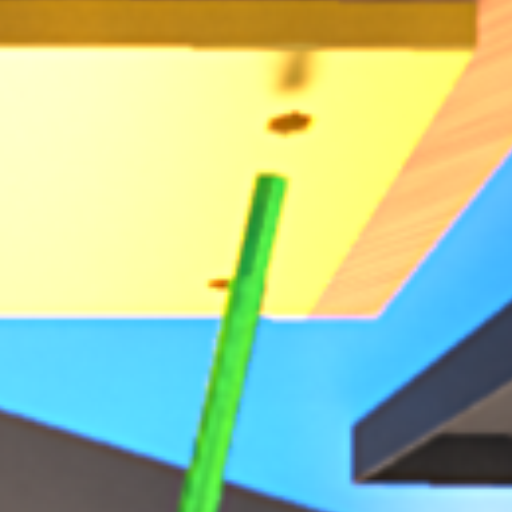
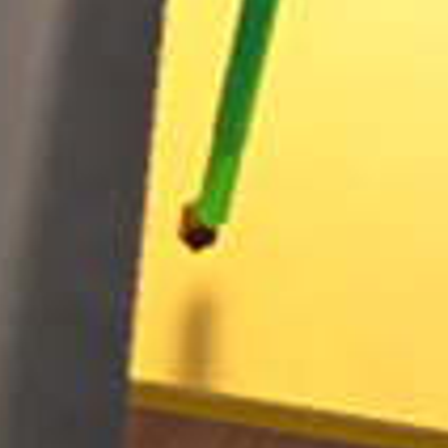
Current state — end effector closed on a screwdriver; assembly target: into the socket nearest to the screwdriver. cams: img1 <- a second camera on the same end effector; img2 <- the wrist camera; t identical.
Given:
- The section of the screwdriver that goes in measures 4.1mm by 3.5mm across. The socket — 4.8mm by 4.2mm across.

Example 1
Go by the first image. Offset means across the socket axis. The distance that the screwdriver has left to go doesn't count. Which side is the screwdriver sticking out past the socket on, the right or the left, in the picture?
left
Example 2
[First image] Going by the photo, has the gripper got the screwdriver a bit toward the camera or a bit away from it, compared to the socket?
A bit toward the camera, 1.6 mm.
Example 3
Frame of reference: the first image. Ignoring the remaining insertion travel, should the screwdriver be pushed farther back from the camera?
Yes.
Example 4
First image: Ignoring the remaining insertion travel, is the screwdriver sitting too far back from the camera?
No.
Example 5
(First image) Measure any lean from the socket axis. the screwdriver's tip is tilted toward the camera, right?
yes
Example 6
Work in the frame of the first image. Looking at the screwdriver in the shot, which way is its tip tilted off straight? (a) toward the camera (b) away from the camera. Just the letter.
a
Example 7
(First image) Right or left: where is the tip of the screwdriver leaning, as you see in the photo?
right
